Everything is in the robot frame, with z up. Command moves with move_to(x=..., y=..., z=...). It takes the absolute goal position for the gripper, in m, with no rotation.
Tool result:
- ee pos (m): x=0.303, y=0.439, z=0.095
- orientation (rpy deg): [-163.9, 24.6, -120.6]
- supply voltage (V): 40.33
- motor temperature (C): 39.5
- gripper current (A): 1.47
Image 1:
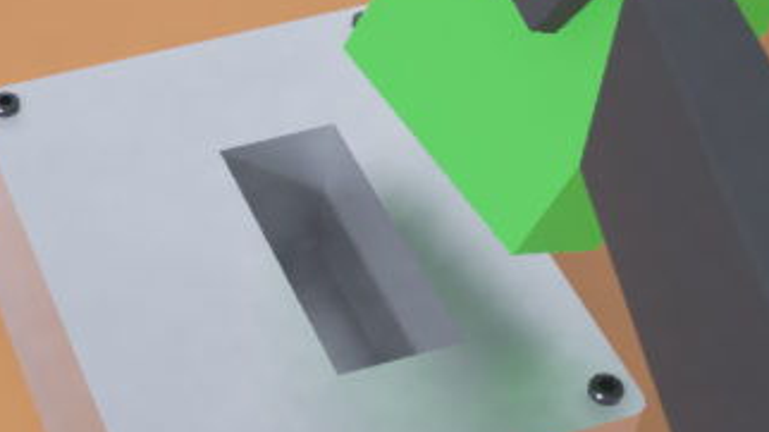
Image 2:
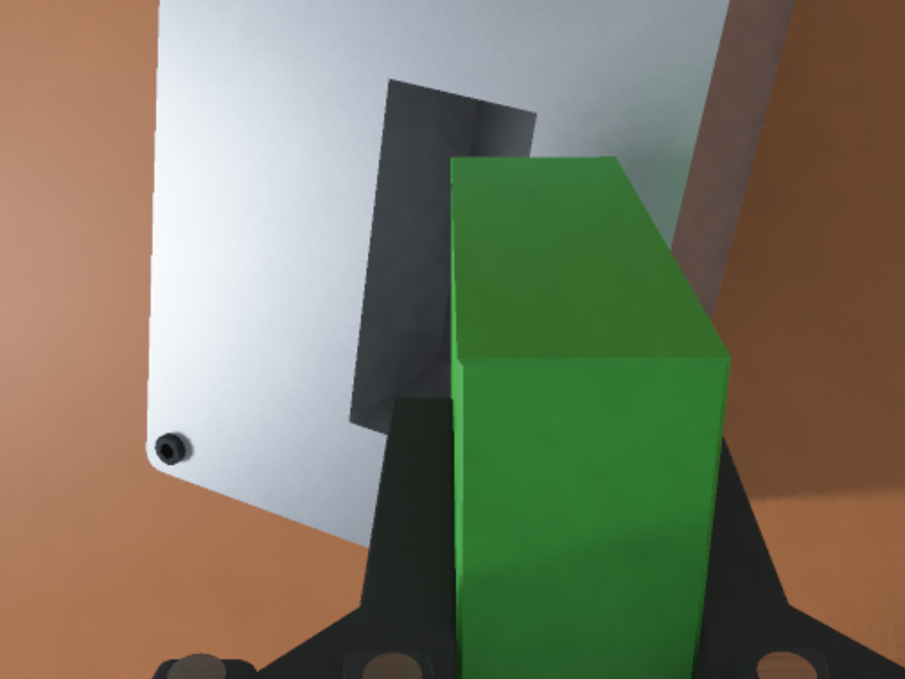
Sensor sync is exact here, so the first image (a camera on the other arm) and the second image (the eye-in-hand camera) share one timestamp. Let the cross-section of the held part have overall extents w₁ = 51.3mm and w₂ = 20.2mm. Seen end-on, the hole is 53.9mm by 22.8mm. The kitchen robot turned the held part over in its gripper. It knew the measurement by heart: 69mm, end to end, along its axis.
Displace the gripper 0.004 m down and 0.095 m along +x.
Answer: move_to(x=0.398, y=0.439, z=0.091)
